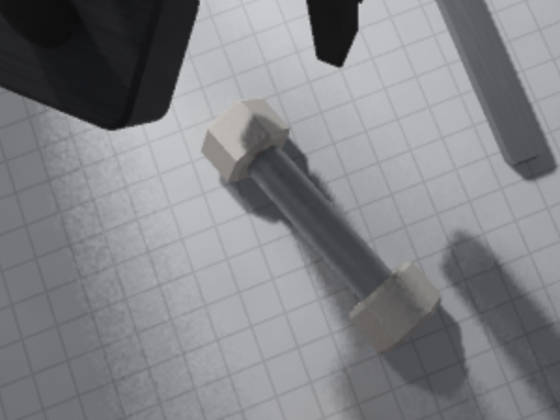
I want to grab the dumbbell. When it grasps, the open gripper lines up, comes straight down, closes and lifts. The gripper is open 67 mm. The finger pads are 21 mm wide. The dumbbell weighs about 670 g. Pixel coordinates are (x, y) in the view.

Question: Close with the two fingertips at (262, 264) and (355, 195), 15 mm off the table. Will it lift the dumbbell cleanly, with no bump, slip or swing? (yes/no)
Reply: yes
